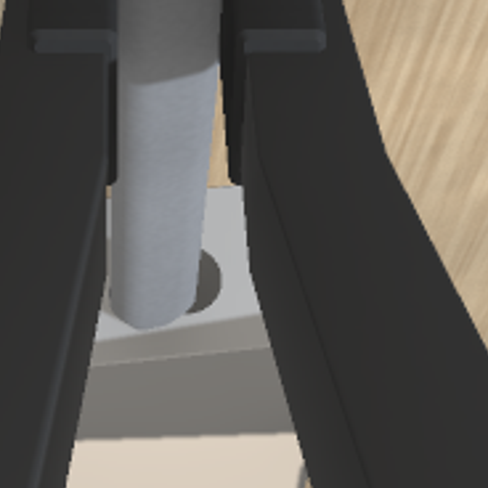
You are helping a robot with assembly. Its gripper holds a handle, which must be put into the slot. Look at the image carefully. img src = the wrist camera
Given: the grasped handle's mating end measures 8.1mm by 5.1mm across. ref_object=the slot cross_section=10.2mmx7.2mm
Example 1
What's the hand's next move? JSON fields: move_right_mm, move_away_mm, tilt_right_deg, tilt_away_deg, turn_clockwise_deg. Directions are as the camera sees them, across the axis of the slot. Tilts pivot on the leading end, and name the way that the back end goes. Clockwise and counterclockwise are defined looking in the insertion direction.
{"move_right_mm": 1.4, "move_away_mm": 3.5, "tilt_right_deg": 0, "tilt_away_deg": 0, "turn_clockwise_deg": 7}
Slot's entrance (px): [168, 280]
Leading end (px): [151, 313]
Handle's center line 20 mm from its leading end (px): [157, 219]
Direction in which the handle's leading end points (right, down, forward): [-0.02, 0.51, 0.86]
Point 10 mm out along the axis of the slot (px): [172, 235]
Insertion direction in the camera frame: [-0.03, 0.51, 0.86]

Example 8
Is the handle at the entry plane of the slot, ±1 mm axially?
Yes
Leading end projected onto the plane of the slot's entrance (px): [151, 313]
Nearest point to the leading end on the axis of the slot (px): [168, 280]
